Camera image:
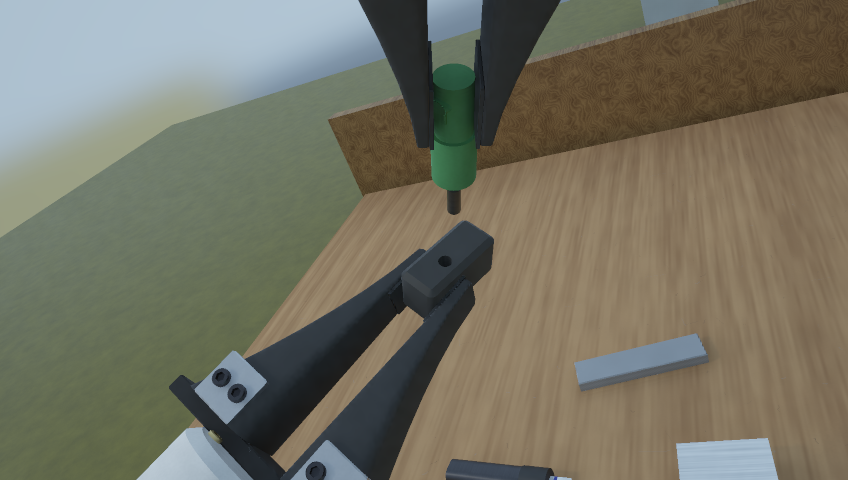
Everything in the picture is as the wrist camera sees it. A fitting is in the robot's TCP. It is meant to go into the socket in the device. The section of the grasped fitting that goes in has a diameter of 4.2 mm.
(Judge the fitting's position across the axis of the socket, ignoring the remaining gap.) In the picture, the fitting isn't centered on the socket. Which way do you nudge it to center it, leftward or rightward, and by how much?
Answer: Leftward, 2.6 mm
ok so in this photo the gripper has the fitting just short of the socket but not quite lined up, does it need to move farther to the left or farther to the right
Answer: farther to the left
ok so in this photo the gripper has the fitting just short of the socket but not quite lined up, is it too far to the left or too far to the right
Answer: too far to the right
